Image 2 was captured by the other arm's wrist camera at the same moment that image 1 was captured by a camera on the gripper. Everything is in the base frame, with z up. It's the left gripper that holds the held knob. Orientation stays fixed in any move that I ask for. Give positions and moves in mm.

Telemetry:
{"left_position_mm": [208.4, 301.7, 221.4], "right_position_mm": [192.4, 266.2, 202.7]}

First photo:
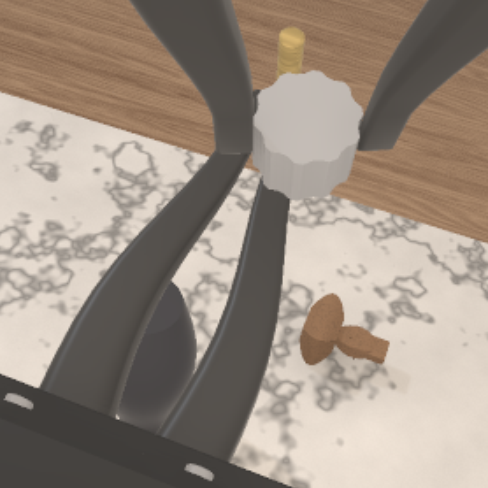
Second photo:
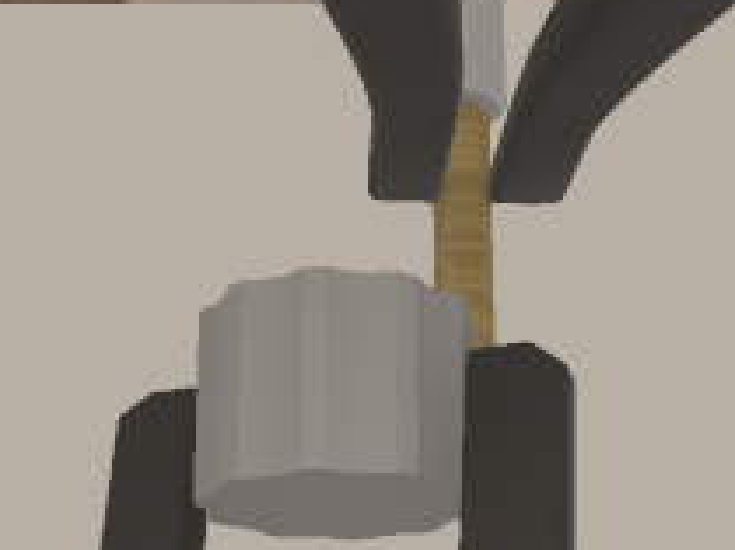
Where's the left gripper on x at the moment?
208.4 mm
